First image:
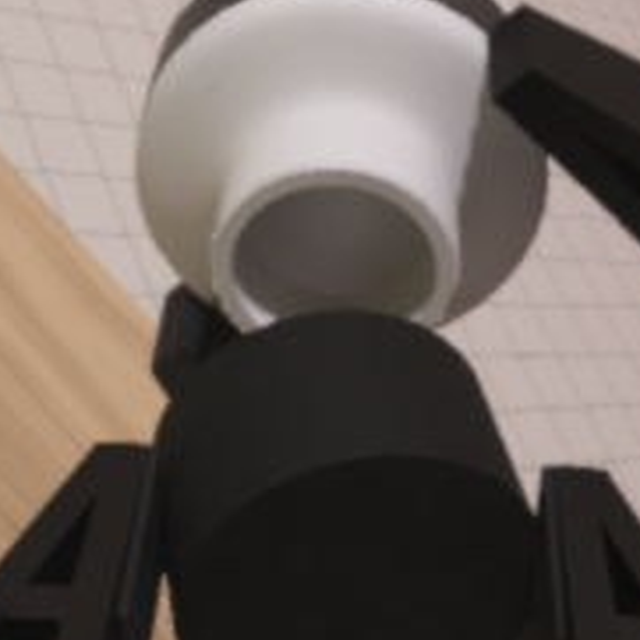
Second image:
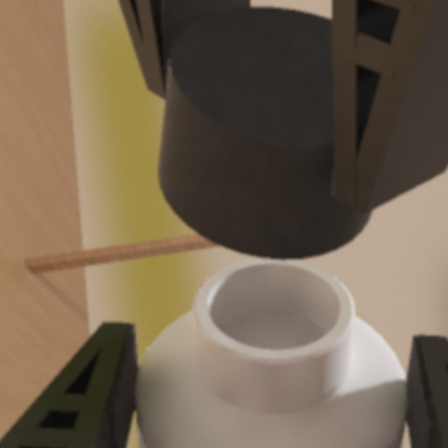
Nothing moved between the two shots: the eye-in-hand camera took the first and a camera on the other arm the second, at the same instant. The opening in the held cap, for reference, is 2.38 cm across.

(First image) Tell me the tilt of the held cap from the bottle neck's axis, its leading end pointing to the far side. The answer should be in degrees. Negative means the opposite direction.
0
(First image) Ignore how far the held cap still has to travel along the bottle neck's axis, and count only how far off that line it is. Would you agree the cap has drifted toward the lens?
No
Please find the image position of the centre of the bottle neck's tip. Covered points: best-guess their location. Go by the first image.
(333, 272)
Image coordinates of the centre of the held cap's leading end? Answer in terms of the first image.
(321, 443)
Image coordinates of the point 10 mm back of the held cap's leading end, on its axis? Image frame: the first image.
(345, 532)
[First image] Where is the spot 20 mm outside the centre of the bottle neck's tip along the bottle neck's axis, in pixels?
(323, 416)
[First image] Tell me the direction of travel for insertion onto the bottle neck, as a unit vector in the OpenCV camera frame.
[0.03, -0.55, 0.84]
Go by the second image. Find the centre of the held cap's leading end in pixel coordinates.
(266, 180)
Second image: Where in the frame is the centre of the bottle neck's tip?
(273, 303)
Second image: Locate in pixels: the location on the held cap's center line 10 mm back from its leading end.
(281, 117)
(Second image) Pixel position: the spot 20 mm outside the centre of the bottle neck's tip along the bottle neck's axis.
(278, 182)
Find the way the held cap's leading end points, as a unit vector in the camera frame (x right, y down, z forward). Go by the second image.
[-0.15, 0.72, 0.67]
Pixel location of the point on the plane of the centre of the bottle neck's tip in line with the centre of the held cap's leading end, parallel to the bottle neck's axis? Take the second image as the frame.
(263, 309)
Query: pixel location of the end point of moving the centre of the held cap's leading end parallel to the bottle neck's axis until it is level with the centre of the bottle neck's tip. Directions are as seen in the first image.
(332, 289)
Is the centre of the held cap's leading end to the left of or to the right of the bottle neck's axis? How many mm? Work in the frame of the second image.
left, 1.5 mm
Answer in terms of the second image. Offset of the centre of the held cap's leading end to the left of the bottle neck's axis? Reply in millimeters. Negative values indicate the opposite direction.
+1.5
